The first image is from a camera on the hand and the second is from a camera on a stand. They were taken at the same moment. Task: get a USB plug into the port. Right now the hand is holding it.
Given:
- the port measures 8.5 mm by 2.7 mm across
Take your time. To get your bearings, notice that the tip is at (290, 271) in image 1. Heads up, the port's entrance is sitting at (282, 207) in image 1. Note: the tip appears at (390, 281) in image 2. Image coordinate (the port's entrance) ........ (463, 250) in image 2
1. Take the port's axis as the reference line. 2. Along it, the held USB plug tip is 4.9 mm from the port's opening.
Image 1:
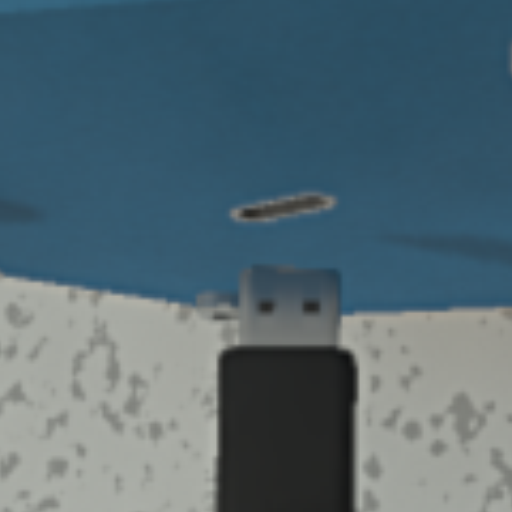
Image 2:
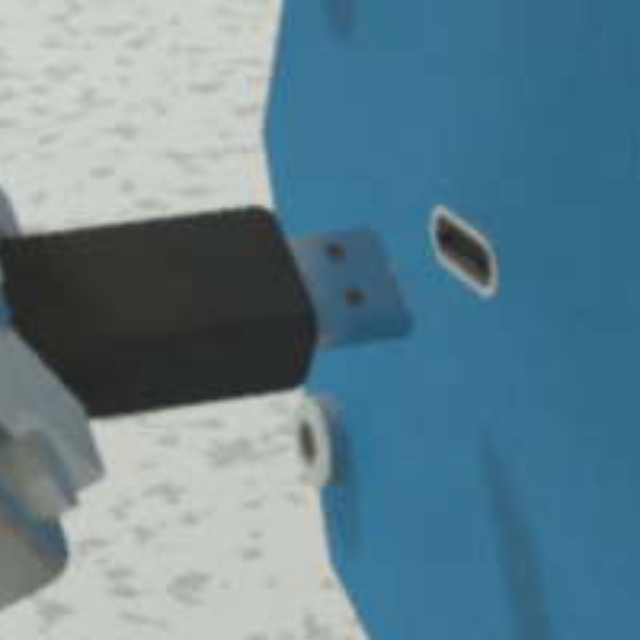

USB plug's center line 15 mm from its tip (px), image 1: (287, 451)
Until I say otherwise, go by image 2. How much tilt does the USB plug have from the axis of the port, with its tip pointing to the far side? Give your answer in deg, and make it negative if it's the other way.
-1
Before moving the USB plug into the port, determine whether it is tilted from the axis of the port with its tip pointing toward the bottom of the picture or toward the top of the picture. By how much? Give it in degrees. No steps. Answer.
Down, 1°
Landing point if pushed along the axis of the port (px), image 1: (290, 212)
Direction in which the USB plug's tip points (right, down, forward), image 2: [0.95, -0.07, 0.29]
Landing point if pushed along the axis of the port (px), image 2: (462, 270)
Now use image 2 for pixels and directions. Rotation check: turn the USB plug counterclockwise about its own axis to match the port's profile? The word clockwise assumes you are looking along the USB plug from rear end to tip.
Yes
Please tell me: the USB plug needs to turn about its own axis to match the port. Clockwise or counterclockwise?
Counterclockwise
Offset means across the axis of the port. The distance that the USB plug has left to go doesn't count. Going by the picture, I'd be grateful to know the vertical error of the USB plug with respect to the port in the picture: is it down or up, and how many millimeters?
Down, 1.2 mm
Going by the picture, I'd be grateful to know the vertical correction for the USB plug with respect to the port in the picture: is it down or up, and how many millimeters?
Up, 1.2 mm
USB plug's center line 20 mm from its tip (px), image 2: (85, 323)
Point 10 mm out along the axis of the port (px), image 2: (315, 272)
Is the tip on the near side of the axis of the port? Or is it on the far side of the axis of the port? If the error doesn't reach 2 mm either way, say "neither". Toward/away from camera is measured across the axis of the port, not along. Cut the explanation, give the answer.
neither
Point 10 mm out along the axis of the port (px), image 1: (282, 327)
